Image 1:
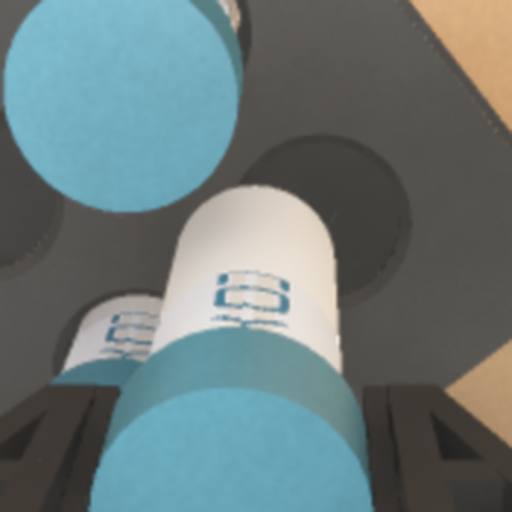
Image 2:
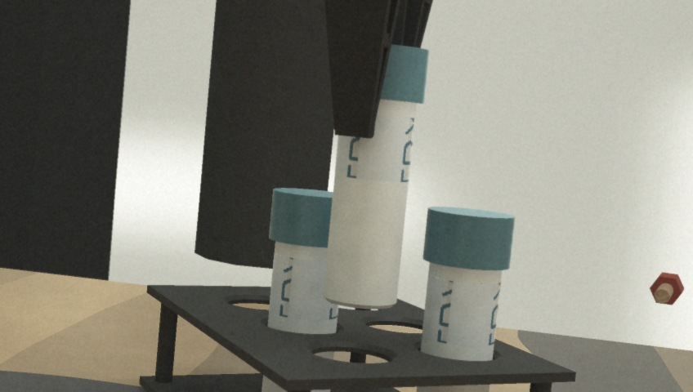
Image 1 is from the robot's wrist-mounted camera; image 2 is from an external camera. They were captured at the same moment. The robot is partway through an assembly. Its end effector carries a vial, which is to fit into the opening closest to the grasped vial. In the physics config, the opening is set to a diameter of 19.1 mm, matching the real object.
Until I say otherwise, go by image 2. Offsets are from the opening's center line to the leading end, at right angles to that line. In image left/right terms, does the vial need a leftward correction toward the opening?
Yes
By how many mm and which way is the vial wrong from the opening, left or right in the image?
0.6 mm right
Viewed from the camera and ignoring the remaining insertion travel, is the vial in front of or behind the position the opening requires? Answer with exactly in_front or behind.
behind
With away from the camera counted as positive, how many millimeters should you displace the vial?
-7.4 mm
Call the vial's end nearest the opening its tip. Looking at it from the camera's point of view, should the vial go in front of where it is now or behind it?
front
